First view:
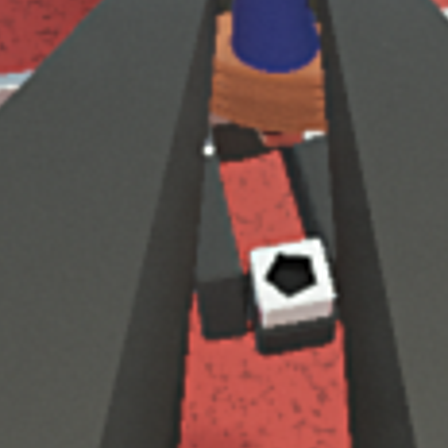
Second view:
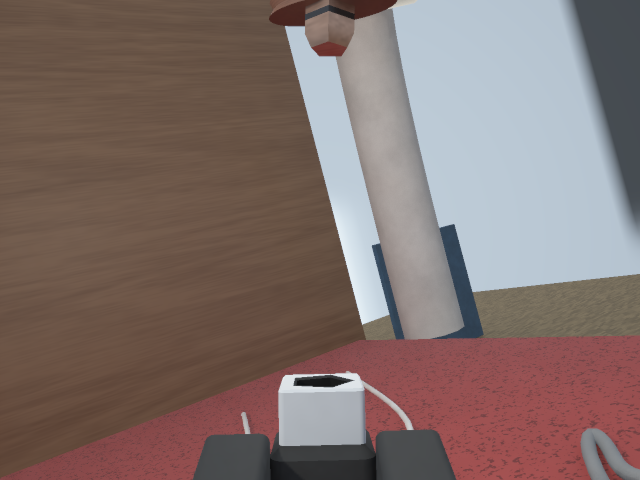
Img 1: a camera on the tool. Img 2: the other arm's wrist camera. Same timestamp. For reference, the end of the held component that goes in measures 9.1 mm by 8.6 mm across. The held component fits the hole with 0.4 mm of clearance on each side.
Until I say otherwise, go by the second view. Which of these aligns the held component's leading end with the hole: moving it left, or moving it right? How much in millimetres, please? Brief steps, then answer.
Tip at [329, 50], hole at [321, 381]
Gap along the axis ≈ 59.8 mm
Pushed straight in, it lands at [337, 376]
Its miss has a component of 16.3 px right
Scale that way ≈ 5.69 px/mm
Offset = 16.3 / 5.69 = 2.9 mm
So: left, 2.9 mm
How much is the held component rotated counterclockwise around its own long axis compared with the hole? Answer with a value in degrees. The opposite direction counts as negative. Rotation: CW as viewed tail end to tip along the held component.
-23
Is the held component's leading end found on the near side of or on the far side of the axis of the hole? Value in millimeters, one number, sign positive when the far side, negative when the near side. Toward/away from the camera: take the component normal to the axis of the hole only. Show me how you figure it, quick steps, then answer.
The second view: tip at [329, 50], hole at [321, 381]
The first view: tip at [281, 128], hole at [291, 273]
Let g be the gap along the axis, d the offset away from the second view's camera, and s the offset to the right in the second view
s ≈ 2.9 mm
In the second view it looks 59.4 mm out along the axis: 0.98 g + 0.2 d = 59.4
In the first view it looks 21.4 mm out along the axis: 0.43 g - 0.88 d - 0.19 s = 21.4
Solving: g = 59.7 mm, d = 4.2 mm
So: 4.2
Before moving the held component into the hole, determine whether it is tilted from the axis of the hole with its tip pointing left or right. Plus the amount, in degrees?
left, 3°
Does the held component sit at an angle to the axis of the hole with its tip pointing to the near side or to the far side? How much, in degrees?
near side, 2°
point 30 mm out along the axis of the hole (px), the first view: [293, 200]
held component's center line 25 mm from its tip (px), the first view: [273, 29]
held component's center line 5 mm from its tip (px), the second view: [330, 24]
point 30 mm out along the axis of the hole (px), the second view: [317, 207]
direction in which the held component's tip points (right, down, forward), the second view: [-0.03, 1.00, -0.09]
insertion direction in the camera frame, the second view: [0.02, 1.00, -0.06]
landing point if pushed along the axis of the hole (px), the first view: [280, 294]
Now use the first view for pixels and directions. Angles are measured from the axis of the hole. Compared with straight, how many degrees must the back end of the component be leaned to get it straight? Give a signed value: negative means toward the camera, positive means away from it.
+3°
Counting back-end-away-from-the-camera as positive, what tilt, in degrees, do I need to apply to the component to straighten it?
3 degrees
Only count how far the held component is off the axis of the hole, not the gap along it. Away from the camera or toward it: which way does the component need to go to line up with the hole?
away
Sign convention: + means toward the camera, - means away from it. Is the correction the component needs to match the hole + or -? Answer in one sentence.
The correction is -.
